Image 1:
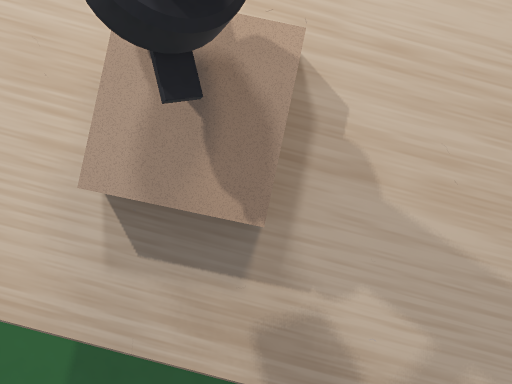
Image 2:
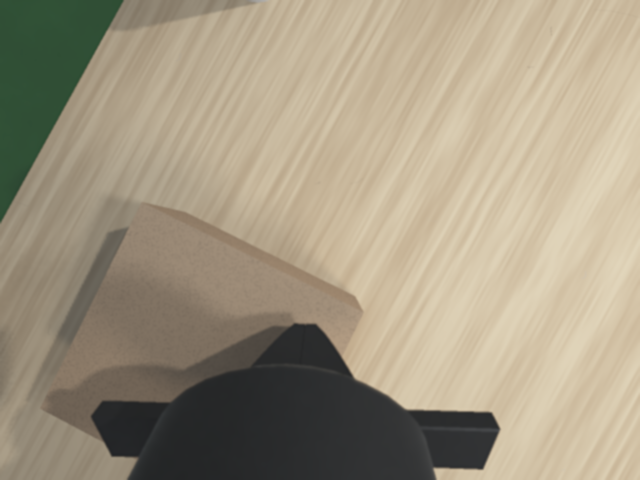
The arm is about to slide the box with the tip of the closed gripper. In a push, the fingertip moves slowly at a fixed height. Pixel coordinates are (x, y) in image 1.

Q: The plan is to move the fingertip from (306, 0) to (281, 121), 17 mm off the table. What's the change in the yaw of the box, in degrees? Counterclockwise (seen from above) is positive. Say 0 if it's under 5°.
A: -29
